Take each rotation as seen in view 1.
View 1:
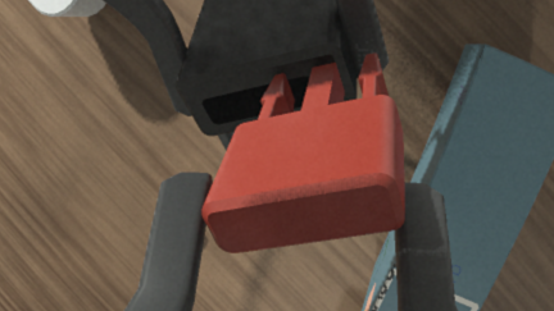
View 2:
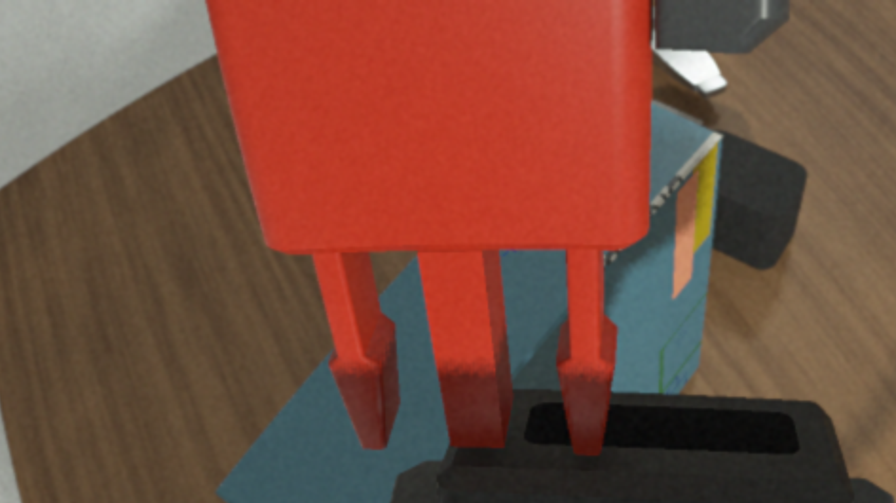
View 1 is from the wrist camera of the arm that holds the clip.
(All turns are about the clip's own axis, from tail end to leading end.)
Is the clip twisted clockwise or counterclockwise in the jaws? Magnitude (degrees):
Counterclockwise, 19 deg
